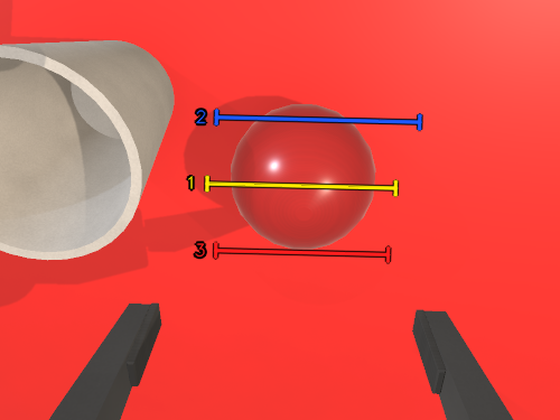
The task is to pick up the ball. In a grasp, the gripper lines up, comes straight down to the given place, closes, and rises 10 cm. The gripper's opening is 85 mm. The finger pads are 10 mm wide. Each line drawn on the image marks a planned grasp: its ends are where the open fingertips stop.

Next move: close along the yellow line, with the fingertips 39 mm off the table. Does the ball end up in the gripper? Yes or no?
Yes
